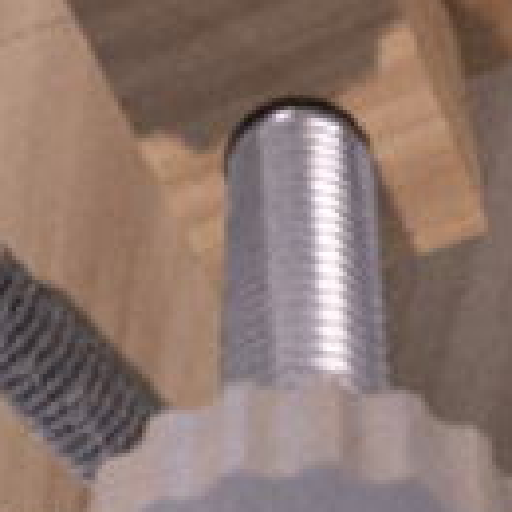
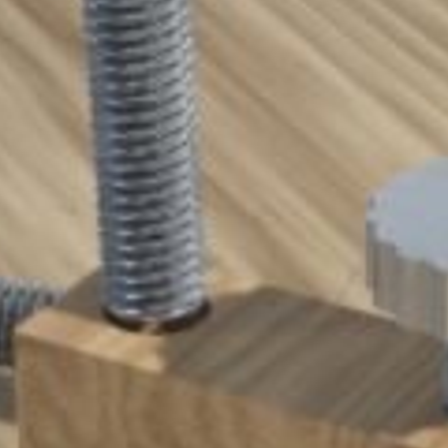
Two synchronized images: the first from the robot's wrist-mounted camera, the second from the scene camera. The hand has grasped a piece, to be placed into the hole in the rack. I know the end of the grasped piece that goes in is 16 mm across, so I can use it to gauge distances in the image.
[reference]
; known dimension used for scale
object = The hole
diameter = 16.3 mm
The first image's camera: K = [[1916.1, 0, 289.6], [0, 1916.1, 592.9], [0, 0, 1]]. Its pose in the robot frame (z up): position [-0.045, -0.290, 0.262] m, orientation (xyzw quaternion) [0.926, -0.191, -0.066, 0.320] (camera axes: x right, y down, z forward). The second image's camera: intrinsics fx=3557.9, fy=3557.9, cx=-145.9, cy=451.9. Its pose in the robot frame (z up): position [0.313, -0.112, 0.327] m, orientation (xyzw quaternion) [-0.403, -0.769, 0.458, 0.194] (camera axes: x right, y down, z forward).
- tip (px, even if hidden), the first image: (300, 174)
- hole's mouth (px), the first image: (299, 167)
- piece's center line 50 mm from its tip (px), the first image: (304, 456)
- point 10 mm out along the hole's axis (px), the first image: (299, 210)
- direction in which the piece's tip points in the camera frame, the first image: [0.00, -0.66, 0.76]
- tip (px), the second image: (155, 300)
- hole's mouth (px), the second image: (156, 309)
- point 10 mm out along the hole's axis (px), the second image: (154, 249)
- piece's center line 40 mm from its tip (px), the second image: (139, 51)
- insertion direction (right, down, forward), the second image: [0.07, 0.86, 0.51]
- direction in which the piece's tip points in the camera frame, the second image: [0.10, 0.88, 0.47]
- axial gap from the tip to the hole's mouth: 2 mm
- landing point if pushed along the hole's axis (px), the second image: (155, 309)
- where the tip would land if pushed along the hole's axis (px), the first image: (300, 167)
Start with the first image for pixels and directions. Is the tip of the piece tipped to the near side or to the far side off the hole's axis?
near side
